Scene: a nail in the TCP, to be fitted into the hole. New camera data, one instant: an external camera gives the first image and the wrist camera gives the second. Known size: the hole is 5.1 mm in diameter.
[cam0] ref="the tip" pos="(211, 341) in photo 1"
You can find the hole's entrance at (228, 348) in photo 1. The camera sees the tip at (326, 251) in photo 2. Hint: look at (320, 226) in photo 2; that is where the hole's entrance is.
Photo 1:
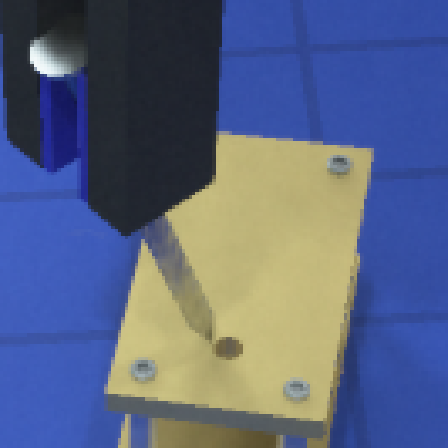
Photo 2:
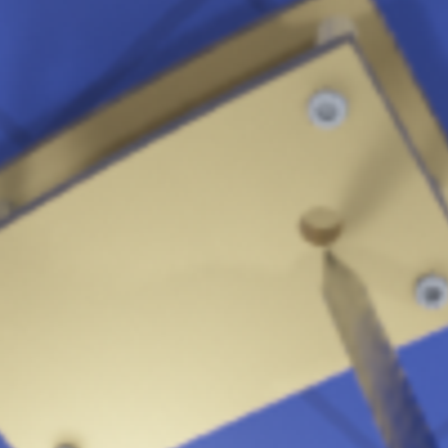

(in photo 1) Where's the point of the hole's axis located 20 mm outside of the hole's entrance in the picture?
(232, 266)

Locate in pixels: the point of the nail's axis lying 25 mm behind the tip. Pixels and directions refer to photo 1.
(171, 259)

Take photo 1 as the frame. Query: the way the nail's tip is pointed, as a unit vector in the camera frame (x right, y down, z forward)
[0.36, 0.42, 0.84]

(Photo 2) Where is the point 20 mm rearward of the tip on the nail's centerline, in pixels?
(373, 359)

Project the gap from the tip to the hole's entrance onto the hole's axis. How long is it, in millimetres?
0 mm

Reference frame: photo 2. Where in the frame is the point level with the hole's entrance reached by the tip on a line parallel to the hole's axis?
(326, 250)

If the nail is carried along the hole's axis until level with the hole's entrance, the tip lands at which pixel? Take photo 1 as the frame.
(211, 342)

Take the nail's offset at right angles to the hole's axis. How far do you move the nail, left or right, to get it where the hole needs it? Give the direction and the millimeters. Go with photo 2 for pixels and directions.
1 mm left

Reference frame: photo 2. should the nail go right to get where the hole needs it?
no

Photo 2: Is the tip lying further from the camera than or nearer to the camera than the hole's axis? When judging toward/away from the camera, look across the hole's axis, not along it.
further

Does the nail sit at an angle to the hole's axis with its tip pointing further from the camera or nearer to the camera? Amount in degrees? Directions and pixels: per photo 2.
7° nearer

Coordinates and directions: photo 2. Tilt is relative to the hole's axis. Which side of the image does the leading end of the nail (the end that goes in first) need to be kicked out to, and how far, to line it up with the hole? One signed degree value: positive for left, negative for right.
-17°

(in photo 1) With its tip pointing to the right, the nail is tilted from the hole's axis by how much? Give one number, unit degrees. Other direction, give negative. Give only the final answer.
16

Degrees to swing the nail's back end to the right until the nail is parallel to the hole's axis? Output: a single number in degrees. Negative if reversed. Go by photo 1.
16
